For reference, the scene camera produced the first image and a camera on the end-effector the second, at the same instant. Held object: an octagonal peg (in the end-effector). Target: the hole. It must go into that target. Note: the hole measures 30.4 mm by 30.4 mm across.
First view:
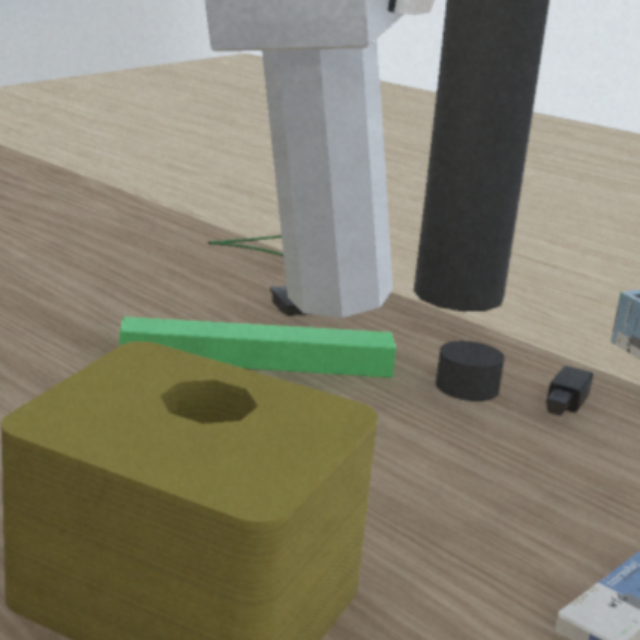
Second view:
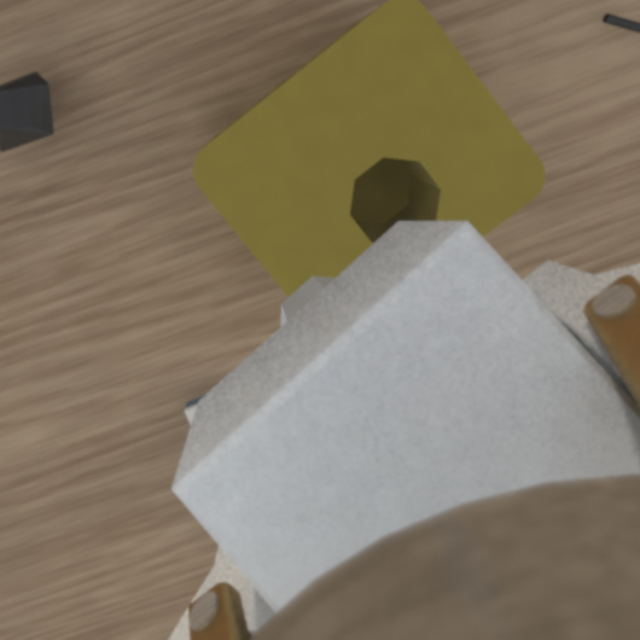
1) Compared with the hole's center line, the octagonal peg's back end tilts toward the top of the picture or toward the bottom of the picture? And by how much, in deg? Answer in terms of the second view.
Up, 11°
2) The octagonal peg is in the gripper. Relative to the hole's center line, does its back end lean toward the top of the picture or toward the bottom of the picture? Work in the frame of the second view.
Up
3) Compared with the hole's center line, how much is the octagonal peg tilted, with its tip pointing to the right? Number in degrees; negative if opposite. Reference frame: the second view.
1
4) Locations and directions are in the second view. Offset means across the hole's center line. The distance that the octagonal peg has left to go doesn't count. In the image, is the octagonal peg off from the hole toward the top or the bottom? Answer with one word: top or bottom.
bottom
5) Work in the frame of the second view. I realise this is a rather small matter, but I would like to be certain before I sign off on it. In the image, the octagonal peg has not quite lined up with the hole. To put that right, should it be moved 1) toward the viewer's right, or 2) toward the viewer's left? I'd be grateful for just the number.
1
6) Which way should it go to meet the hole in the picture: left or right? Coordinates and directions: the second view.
Right
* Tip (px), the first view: [339, 293]
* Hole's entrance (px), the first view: [208, 400]
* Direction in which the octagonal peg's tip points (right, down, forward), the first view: [0.18, 0.89, 0.42]
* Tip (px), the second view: [330, 327]
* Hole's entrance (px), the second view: [395, 202]
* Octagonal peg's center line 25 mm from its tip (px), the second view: [342, 344]
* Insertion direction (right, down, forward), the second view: [0.02, -0.12, 0.99]
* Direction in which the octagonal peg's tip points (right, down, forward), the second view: [0.03, 0.08, 1.00]
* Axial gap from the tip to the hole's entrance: 46.5 mm
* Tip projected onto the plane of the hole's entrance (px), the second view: [314, 281]
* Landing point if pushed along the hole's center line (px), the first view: [326, 429]
